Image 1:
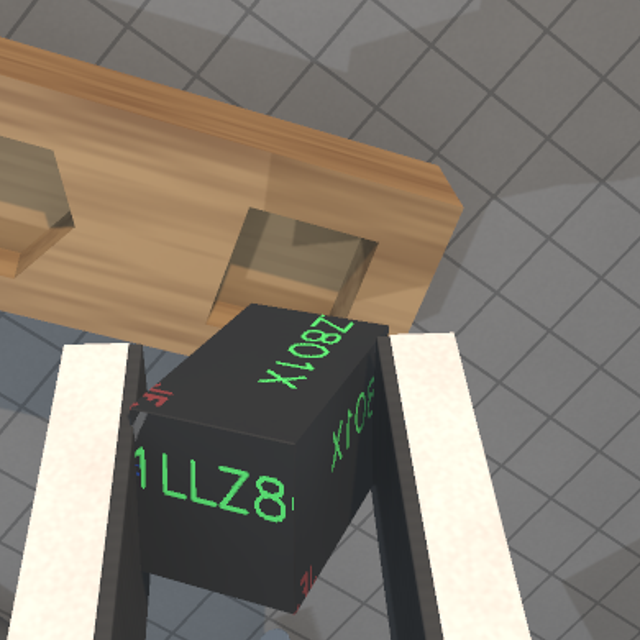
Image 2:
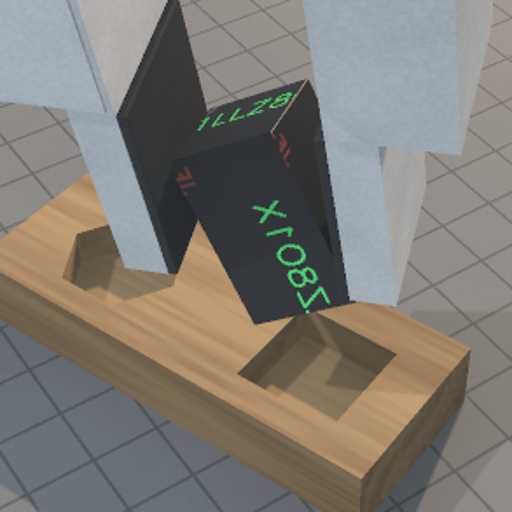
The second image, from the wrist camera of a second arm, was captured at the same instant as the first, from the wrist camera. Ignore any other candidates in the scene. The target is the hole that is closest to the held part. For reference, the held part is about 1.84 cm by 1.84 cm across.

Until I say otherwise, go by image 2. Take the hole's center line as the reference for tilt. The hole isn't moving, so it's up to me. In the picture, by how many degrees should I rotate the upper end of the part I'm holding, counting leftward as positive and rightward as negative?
-25°
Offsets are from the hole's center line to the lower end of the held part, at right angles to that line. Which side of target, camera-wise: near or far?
Near.
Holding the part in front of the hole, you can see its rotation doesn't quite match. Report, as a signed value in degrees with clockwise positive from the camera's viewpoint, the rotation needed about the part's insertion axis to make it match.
+21 degrees
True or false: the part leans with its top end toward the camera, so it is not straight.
False
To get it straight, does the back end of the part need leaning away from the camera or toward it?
Toward the camera
